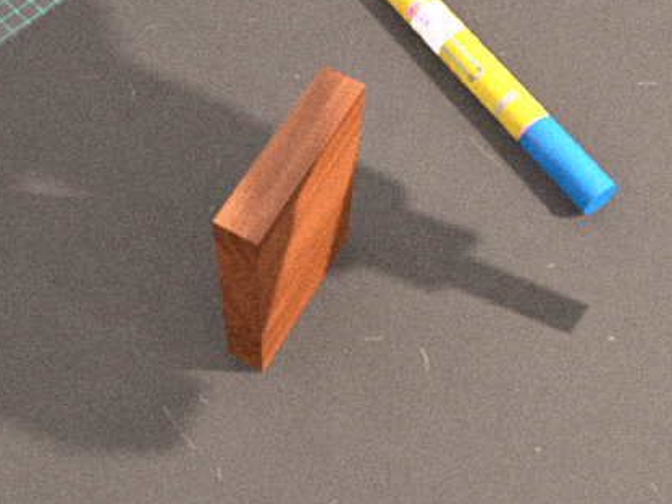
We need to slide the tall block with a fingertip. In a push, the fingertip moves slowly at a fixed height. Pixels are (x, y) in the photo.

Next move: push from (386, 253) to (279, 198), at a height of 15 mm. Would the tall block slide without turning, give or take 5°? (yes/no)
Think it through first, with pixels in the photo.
In the photo, it goes mostly left.
The center of mass is at (290, 231). Projected to the push's height, it's at (289, 278).
The push's line passes above the center of mass.
Pushing left, above the center of mass, turns it counterclockwise.
Answer: no
